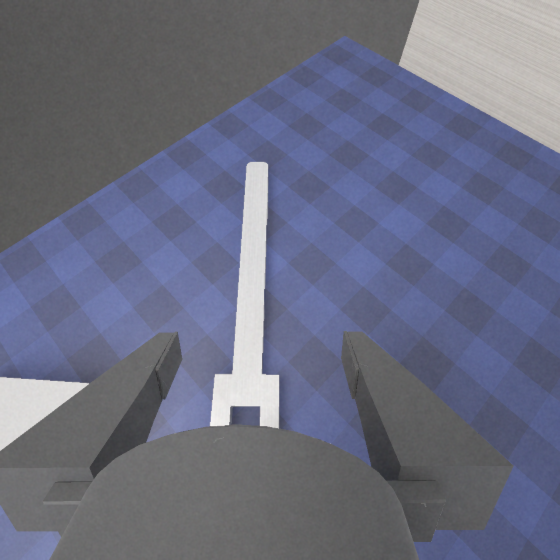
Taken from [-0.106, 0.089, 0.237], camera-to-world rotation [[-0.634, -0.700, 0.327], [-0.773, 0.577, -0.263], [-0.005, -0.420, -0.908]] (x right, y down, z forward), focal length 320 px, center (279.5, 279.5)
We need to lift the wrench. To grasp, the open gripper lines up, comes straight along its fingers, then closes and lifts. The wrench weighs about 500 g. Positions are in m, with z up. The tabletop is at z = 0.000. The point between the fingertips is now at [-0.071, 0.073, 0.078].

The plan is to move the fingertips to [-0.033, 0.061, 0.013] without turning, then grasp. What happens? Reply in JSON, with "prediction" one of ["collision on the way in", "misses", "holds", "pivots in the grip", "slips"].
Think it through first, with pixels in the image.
Open fingertips: [192, 316] and [302, 315]
Their height above the table: 0.013 m
Way in: clear.
The fingers overlap it by 0.009 m from their tips.
Width at the pads: 0.019 m
Once gripped, the pads press on it head-on.
Weight: about 500 g
Center of mass: [251, 293]
The pads can hold that.
Answer: {"prediction": "holds"}

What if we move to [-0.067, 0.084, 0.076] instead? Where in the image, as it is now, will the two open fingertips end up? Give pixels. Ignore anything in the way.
[159, 354] and [321, 353]

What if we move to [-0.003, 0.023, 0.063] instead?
[196, 223] and [320, 222]

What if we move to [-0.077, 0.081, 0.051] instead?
[187, 374] and [331, 373]

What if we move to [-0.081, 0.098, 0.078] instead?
[145, 395] and [318, 394]
